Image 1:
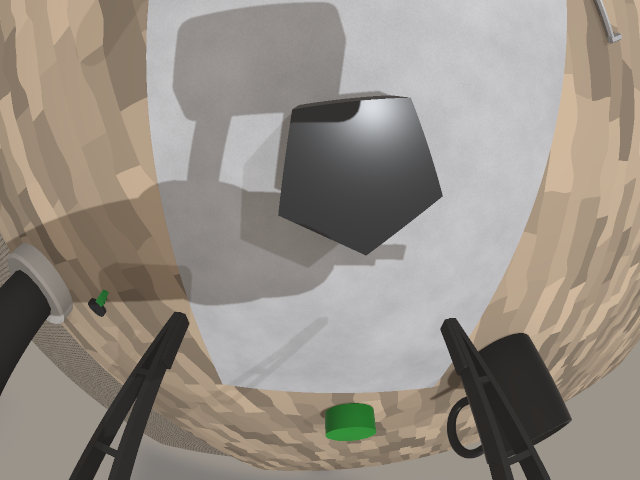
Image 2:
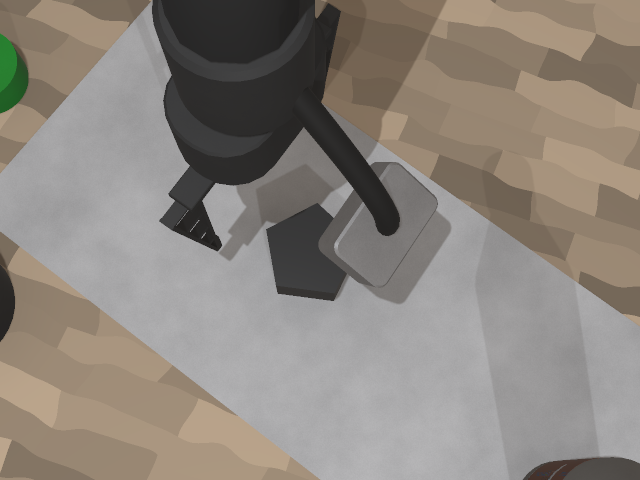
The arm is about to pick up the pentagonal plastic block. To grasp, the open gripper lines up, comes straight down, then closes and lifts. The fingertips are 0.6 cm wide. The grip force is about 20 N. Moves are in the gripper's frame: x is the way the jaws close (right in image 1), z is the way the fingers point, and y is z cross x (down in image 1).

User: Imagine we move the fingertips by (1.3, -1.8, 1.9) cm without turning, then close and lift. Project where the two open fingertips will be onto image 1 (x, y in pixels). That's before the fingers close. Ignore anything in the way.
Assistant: (222, 254) and (465, 259)

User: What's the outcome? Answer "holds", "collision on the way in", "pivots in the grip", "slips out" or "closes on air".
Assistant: closes on air

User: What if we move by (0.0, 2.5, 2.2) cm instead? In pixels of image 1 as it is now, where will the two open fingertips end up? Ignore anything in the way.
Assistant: (215, 319) and (413, 323)

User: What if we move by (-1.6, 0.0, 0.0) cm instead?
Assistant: (156, 313) and (405, 326)

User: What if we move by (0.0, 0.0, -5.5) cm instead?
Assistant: (138, 445) and (486, 452)

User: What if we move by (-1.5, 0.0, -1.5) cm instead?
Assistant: (142, 341) and (416, 357)
